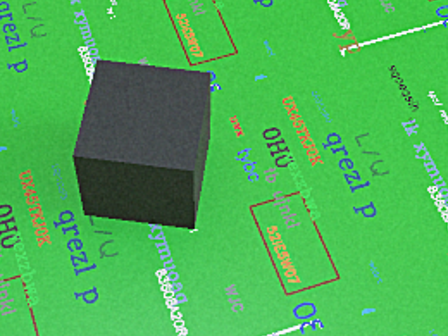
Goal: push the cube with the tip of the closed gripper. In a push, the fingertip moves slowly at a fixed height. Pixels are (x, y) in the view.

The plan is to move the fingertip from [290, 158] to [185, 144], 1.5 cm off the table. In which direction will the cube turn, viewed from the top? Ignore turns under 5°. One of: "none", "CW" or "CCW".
CCW
